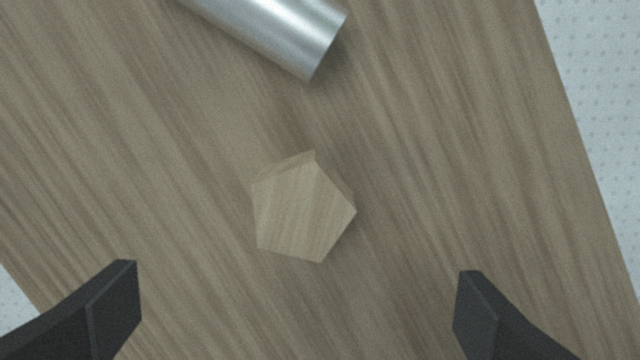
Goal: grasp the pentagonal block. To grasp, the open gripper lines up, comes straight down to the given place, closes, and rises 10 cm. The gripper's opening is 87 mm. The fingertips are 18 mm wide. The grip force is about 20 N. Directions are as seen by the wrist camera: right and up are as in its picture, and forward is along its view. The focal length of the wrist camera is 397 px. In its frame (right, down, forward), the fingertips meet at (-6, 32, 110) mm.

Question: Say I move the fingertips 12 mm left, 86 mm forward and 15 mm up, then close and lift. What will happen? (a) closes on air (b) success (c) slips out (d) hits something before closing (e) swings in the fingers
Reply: b
